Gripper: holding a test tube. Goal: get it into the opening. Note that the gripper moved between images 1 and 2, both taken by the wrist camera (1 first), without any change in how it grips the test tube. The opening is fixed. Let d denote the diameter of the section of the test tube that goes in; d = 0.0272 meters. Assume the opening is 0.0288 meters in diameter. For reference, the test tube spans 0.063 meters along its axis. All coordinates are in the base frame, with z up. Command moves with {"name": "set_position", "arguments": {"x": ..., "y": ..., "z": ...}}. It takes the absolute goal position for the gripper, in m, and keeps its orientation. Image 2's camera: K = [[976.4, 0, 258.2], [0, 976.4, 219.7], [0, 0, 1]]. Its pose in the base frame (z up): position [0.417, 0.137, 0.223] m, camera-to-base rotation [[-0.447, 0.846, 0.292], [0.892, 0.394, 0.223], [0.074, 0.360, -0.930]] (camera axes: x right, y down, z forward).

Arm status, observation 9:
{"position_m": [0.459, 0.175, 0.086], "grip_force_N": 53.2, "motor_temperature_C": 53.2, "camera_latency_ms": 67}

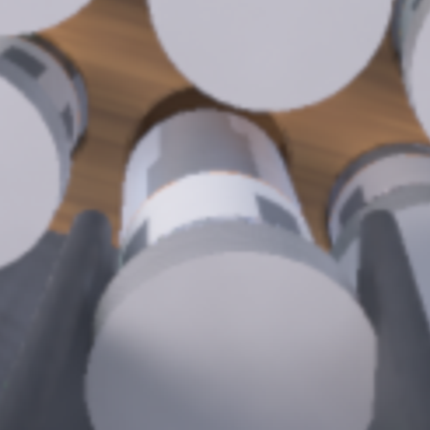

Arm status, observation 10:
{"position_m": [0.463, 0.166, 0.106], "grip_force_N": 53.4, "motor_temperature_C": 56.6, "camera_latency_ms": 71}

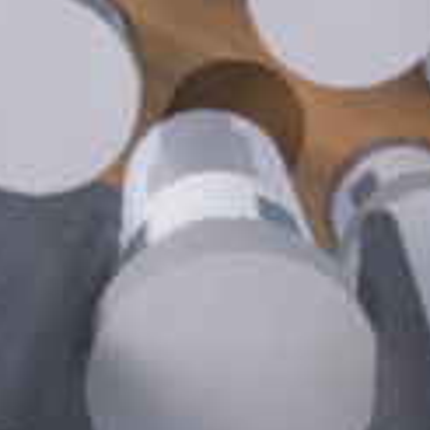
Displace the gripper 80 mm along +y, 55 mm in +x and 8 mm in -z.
{"name": "set_position", "arguments": {"x": 0.518, "y": 0.246, "z": 0.098}}
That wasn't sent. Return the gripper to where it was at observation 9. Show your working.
Now at [0.463, 0.166, 0.106]
Move by [-0.004, 0.009, -0.020]
x: 0.463 - 0.004 = 0.459
y: 0.166 + 0.009 = 0.175
z: 0.106 - 0.020 = 0.086
Answer: {"name": "set_position", "arguments": {"x": 0.459, "y": 0.175, "z": 0.086}}
